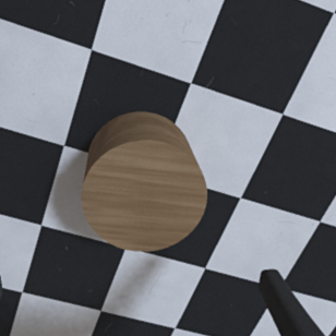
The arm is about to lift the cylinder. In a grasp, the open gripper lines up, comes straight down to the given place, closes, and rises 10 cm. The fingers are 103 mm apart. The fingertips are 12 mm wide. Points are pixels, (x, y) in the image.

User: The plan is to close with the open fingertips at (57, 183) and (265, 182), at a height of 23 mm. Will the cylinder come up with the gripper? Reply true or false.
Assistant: true
